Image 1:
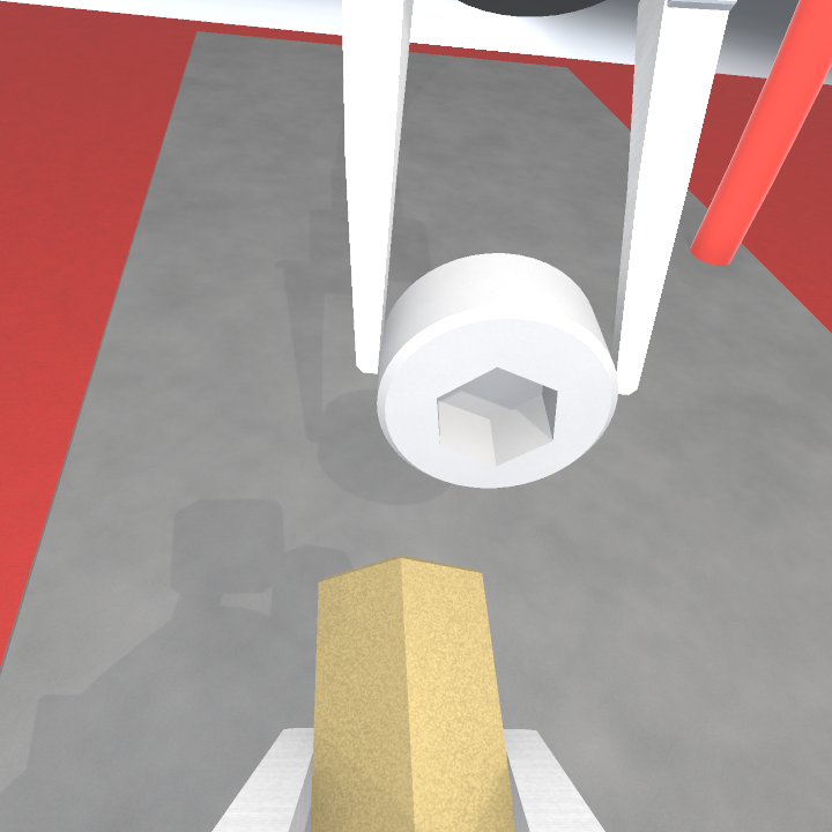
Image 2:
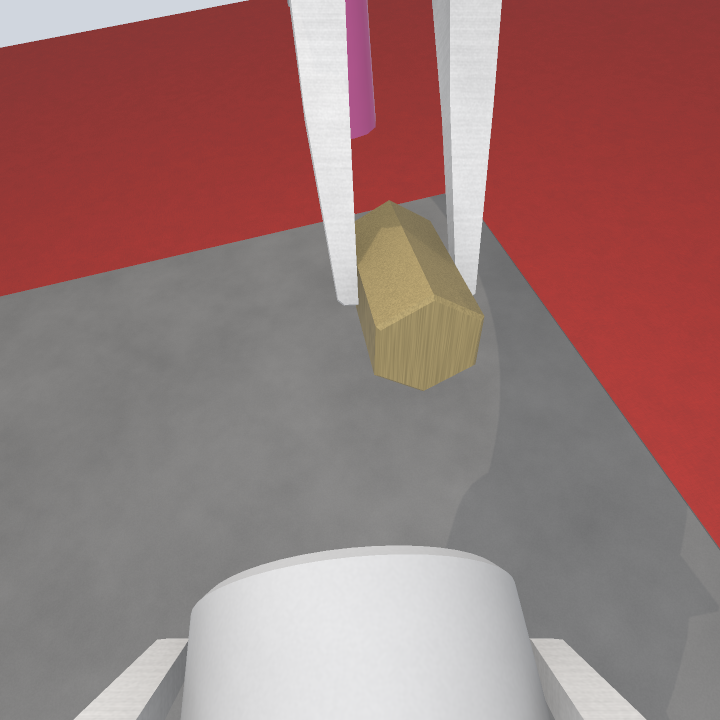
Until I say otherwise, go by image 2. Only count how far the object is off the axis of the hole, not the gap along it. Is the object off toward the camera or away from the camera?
toward the camera
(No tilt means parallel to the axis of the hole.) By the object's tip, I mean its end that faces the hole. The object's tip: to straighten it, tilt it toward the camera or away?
Away, by 10°.
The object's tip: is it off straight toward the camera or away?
Toward, by 10°.
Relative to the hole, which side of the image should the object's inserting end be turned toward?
Left
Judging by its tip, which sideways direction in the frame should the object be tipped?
Left
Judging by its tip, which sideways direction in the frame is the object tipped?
Right
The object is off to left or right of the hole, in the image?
Right
